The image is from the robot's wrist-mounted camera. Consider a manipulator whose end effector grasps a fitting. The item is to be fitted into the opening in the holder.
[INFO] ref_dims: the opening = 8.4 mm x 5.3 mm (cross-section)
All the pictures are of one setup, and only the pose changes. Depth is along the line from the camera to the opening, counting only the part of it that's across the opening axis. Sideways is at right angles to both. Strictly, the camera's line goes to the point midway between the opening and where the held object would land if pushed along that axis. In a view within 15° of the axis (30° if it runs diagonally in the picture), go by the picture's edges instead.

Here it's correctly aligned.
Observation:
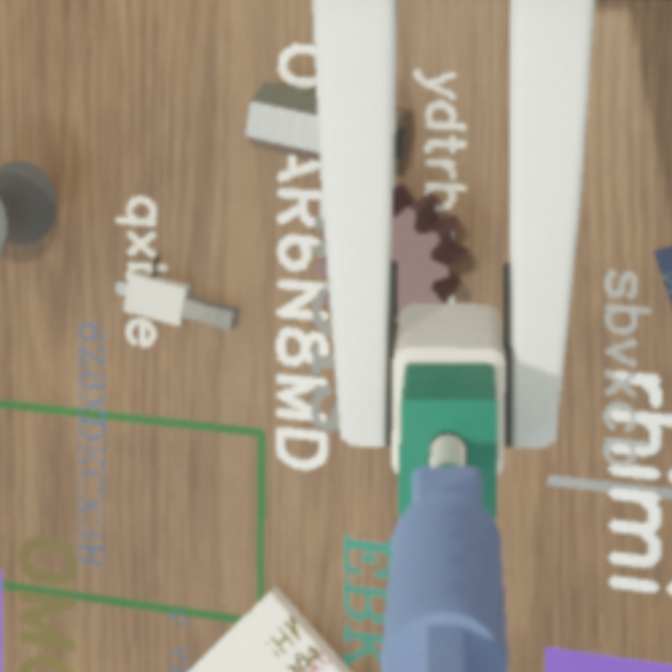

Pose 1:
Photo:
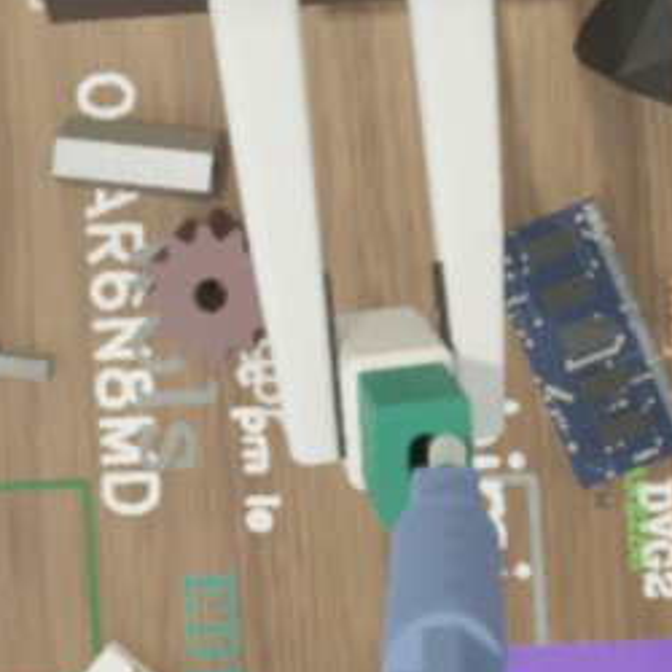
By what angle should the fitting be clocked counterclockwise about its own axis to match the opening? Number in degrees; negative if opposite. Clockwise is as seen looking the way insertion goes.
0.4
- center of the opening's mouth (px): (426,462)

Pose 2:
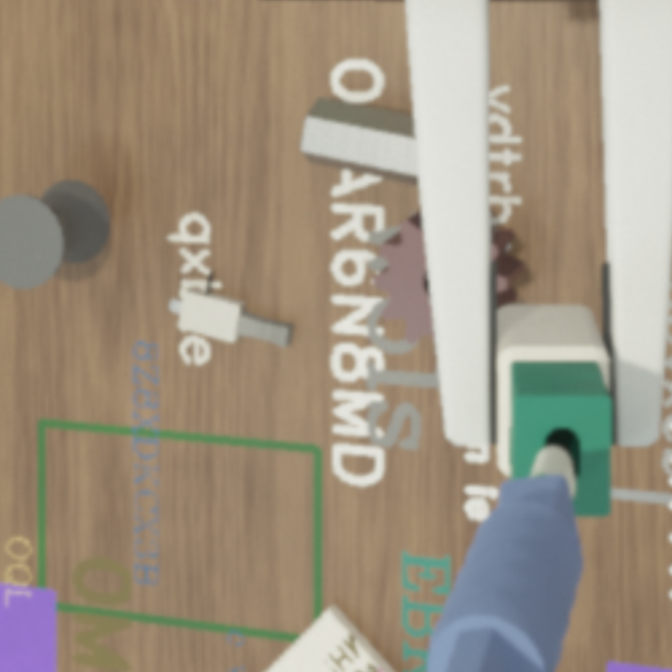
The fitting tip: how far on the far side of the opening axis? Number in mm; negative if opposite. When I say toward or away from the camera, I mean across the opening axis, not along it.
1
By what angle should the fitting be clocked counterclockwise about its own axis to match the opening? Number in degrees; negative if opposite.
-11.8
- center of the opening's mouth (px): (562,456)

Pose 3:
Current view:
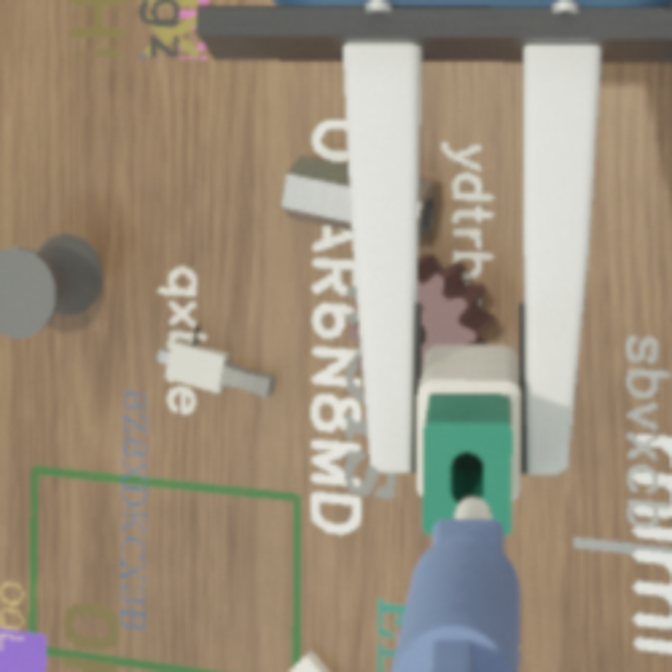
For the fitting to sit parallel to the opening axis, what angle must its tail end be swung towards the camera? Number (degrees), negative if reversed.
-3.8
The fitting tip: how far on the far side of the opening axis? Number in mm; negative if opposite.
-1
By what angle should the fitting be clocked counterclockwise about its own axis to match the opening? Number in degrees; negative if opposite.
-1.3
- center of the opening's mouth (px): (467,479)

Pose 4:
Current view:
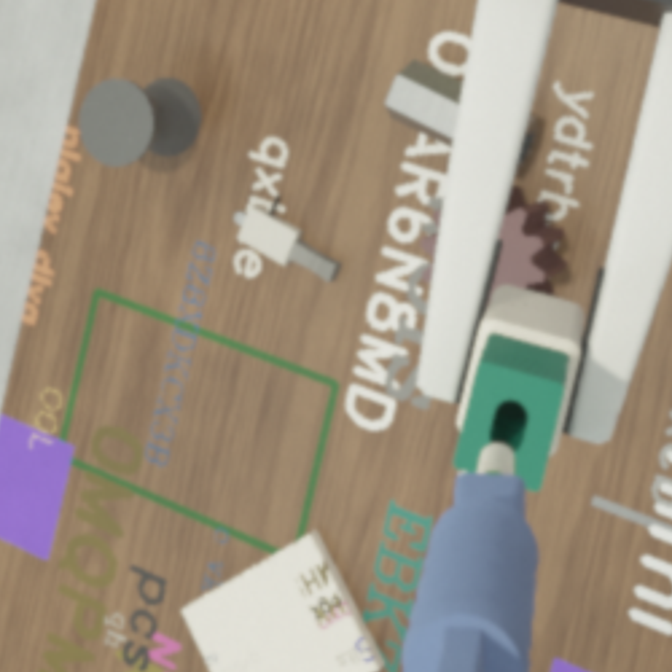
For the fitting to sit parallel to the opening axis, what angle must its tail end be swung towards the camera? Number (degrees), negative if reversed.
0.1
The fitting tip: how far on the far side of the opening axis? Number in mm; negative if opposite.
0
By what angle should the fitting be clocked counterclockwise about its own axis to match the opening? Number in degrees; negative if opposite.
-12.8
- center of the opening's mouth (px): (508,426)

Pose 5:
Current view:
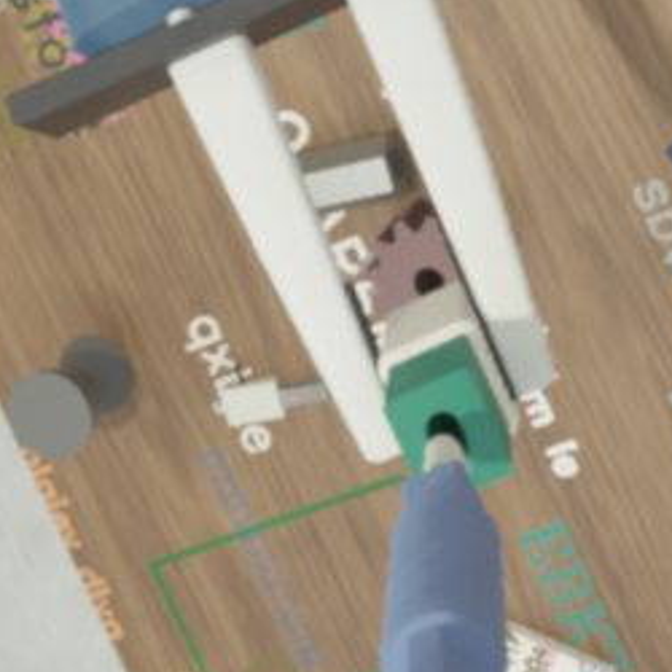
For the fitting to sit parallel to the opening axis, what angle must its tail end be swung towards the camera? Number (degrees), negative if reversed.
0.0
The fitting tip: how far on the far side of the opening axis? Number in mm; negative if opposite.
0
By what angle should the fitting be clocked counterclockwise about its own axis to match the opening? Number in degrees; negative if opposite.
0.0
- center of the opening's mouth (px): (447,439)

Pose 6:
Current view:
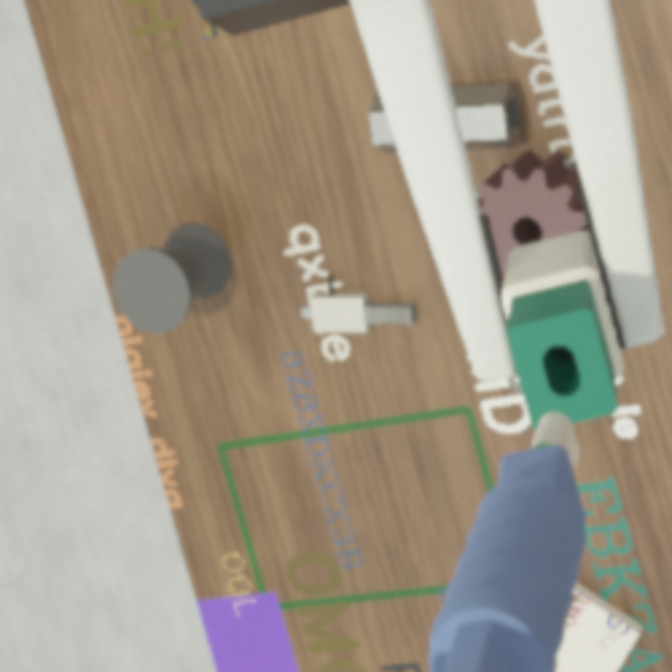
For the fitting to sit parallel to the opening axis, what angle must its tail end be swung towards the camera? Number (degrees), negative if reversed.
2.1
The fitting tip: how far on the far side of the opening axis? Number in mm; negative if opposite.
0
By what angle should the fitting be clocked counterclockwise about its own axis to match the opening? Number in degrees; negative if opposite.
0.1
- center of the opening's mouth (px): (561,370)

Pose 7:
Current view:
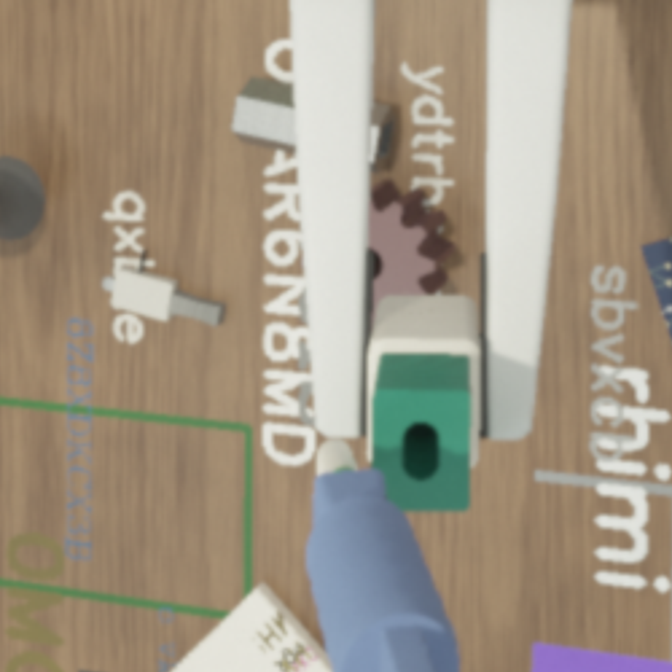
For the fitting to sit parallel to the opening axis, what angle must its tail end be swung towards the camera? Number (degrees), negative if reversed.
-1.8
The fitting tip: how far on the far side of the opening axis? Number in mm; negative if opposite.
3
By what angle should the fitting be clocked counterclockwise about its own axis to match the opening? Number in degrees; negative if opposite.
0.0
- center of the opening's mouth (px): (420,451)
